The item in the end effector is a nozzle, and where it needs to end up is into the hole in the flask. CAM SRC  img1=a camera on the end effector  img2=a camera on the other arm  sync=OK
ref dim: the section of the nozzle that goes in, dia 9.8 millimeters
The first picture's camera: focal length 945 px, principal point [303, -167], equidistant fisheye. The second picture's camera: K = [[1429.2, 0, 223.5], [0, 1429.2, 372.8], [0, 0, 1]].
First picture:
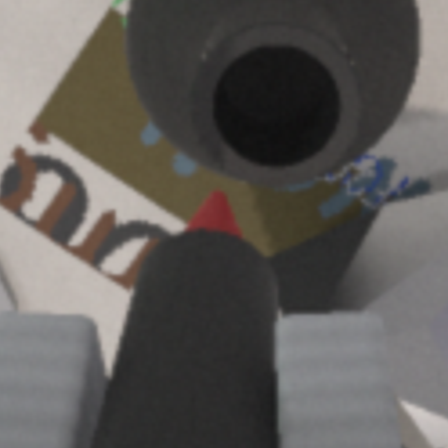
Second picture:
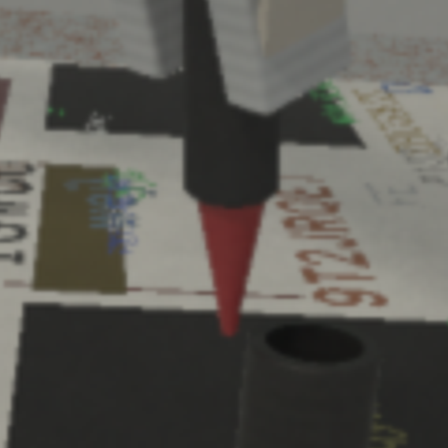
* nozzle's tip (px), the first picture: [217, 197]
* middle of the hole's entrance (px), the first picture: [276, 106]
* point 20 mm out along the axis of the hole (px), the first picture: [279, 156]
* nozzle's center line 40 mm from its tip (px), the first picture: [192, 404]
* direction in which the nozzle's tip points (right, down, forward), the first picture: [-0.04, -0.03, 1.00]
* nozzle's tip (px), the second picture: [229, 332]
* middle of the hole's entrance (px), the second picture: [314, 343]
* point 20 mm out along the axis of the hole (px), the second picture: [330, 209]
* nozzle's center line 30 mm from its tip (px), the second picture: [232, 127]
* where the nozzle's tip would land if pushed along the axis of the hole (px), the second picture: [228, 340]
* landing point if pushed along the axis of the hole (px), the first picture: [218, 194]
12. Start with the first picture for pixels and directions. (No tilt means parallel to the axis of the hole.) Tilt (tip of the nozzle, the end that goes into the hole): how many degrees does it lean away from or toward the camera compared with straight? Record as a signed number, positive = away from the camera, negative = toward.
-5°
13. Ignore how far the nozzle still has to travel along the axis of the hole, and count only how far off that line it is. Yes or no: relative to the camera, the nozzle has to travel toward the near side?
Yes
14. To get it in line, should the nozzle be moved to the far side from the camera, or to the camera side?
To the camera side, 11.0 mm.
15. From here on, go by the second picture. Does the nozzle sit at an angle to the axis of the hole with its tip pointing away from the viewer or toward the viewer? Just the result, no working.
away
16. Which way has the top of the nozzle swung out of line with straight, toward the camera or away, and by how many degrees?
Toward the camera, 3°
